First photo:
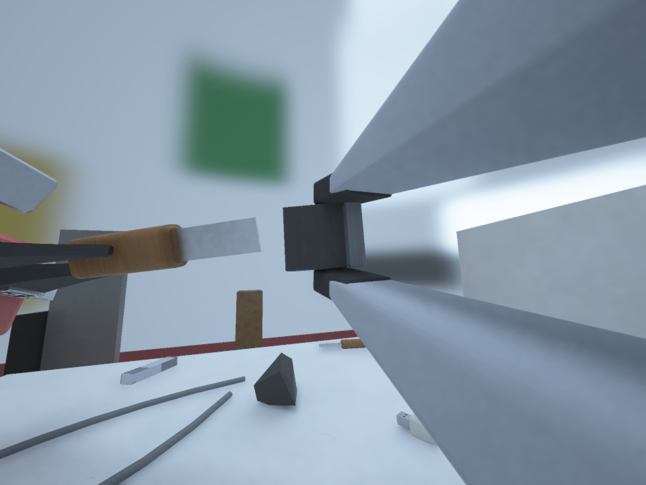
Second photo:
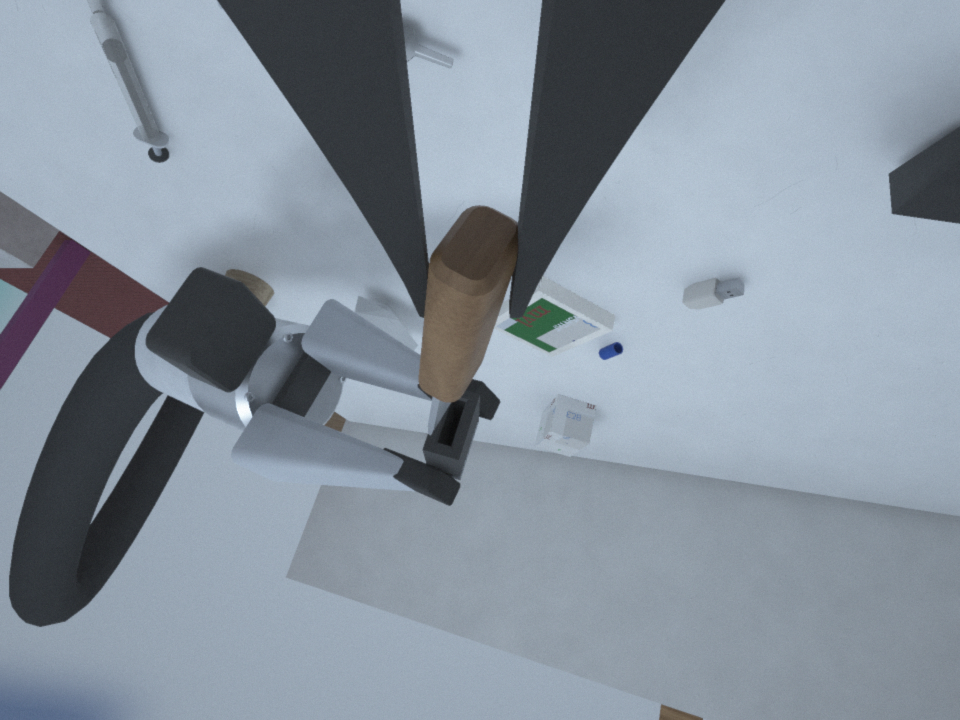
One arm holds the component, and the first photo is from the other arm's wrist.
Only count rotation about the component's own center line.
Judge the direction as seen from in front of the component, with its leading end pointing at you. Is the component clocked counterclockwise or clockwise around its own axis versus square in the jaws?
counterclockwise
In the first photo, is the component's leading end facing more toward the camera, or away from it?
toward
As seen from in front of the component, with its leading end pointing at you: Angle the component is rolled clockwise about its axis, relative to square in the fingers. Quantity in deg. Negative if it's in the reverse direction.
-28.8
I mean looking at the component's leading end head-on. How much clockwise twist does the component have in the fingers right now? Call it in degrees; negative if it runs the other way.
-28.8
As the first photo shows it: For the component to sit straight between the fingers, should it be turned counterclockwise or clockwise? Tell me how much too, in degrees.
clockwise, 28.8°
